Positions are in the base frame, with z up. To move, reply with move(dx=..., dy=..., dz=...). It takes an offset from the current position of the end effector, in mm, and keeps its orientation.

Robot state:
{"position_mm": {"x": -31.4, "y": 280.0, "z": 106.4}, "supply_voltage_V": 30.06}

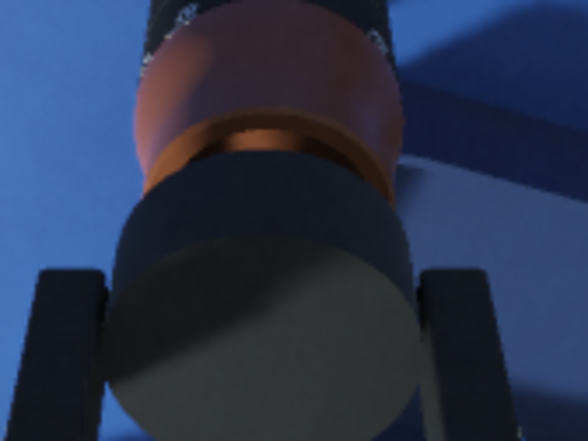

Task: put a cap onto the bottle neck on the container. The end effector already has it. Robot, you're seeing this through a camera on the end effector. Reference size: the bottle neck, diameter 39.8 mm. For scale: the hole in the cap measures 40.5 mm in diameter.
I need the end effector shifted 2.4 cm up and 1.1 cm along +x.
move(dx=11.0, dy=0.0, dz=24.0)
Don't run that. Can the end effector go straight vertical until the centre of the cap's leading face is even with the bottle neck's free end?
move(dx=0.0, dy=0.0, dz=-10.4)
